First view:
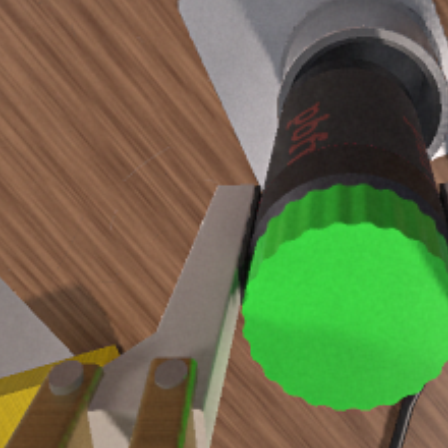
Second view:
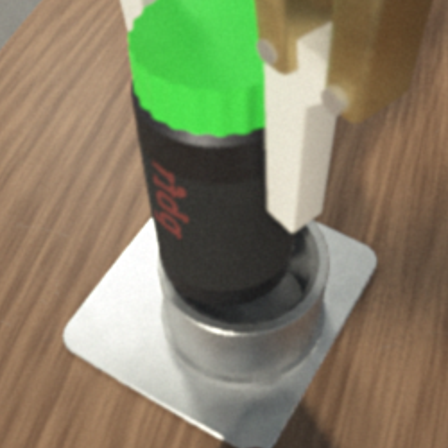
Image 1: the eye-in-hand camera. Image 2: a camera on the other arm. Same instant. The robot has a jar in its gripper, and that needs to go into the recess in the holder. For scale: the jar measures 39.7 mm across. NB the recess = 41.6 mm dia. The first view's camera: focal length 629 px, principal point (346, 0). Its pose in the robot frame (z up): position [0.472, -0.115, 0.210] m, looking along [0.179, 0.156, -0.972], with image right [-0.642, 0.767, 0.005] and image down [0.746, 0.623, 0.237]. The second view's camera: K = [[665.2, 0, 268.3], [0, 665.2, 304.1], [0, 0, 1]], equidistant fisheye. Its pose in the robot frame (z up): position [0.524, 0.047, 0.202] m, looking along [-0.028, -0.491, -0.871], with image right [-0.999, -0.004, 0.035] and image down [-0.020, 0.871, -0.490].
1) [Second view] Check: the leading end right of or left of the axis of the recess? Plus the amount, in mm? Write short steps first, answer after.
Leading end at (226, 251), recess at (243, 256)
Gap along the axis ≈ 0.2 mm
Pushed straight in, it lands at (226, 251)
Its miss has a component of 16.9 px left
Scale that way ≈ 3.36 px/mm
Offset = 16.9 / 3.36 = 5.0 mm
=> Left, 5.0 mm

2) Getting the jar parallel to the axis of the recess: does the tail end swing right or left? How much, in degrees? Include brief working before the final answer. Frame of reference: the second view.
Leading end at (226, 251)
50 mm back along its center line: (222, 134)
If it were straight, that would be at (222, 134)
The difference has a component of 0.0 px left
At about 4.22 px/mm, that's 0.0 / 4.22 = 0.0 mm
Its tail end leans asin(0.0 / 50) = 0° that way
=> 0 degrees

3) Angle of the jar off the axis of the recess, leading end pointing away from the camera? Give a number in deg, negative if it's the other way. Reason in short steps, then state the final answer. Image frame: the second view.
Leading end at (226, 251)
50 mm back along its center line: (222, 134)
If it were straight, that would be at (222, 134)
The difference has a component of 0.0 px away from the camera
At about 3.0 px/mm, that's 0.0 / 3.0 = 0.0 mm
Its tail end leans asin(0.0 / 50) = 0° that way
=> 0

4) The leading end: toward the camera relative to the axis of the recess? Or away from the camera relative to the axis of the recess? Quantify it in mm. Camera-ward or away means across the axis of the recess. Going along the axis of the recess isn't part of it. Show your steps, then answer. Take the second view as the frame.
The second view: leading end at (226, 251), recess at (243, 256)
The first view: leading end at (348, 119), recess at (364, 110)
Let g be the gap along the axis, d the offset away from the second view's camera, and s the offset to the right in the second view
s ≈ -5.0 mm
In the second view it looks 1.6 mm out along the axis: 0.55 g + 0.83 d + 0.02 s = 1.6
In the first view it looks 2.3 mm out along the axis: 0.4 g - 0.61 d - 0.68 s = 2.3
Solving: g = 0.2 mm, d = 1.9 mm
=> Away, 1.9 mm
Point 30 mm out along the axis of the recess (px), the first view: (368, 160)
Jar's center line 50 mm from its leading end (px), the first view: (350, 216)
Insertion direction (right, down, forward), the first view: [0.00, -0.24, 0.97]
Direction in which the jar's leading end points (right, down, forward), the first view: [0.00, -0.24, 0.97]
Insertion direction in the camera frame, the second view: [-0.03, 0.49, 0.87]
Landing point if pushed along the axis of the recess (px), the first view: (348, 119)
